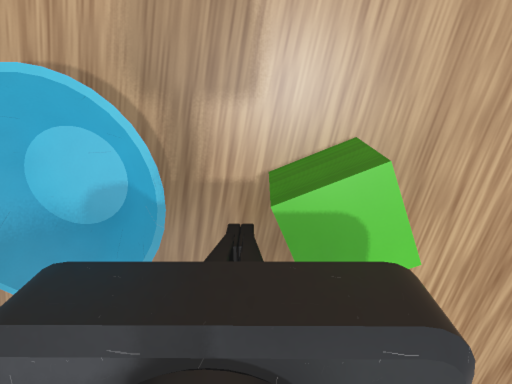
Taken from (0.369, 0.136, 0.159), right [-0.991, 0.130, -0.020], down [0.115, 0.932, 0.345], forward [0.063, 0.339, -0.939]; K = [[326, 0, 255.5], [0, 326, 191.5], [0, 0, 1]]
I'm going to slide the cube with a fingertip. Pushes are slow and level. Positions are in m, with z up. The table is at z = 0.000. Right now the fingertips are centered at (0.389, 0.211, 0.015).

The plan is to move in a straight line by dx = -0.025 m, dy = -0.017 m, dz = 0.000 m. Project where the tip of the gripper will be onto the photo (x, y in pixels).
(288, 199)

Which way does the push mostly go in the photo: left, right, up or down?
right

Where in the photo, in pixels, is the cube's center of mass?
(335, 212)

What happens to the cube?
It slides, and turns clockwise by about 25° (seen from above).

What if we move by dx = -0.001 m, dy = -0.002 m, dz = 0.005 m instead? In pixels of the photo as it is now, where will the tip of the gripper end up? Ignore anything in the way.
(242, 238)

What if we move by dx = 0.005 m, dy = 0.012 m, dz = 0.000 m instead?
(235, 259)

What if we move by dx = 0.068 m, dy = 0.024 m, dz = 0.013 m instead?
(110, 307)

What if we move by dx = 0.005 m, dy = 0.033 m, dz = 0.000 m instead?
(241, 294)
